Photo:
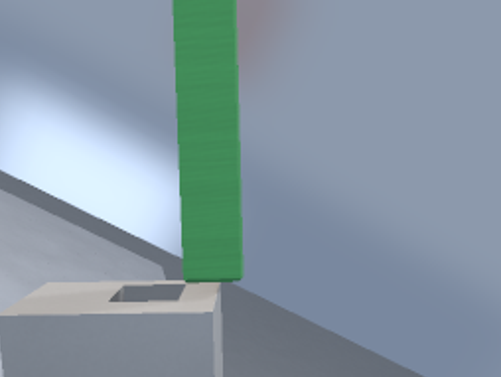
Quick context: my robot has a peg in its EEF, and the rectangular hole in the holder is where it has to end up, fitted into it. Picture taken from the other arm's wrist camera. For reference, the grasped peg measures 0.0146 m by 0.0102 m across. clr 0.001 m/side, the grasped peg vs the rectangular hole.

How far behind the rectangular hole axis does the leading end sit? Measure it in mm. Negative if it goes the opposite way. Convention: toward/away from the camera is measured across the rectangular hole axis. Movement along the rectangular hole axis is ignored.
2
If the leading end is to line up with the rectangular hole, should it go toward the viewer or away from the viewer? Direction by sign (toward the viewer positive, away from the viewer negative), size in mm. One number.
2
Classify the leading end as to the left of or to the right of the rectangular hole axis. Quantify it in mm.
right, 12 mm
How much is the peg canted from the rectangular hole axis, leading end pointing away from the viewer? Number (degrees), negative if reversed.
-9
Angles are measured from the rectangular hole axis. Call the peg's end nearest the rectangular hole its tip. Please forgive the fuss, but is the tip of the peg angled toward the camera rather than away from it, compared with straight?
Yes
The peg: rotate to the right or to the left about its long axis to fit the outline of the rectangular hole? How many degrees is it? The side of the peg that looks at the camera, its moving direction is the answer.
right, 1°
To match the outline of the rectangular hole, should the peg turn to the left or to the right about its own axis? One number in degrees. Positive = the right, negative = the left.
1
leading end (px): [215, 281]
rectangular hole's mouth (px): [149, 292]
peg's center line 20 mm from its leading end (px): [211, 170]
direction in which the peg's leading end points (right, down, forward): [0.03, 0.99, 0.15]
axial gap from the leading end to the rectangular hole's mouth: 1 mm
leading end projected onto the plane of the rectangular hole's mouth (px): [215, 288]
